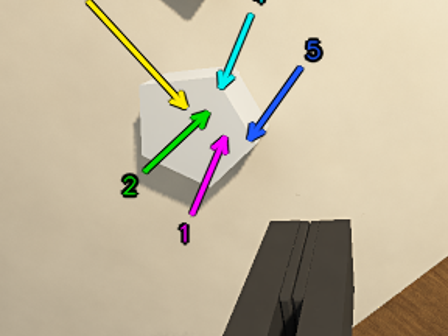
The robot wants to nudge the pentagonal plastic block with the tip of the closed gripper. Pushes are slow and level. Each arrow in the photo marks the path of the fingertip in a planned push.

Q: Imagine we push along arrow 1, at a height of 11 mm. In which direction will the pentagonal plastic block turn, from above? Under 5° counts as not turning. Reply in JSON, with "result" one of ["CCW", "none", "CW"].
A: {"result": "CCW"}
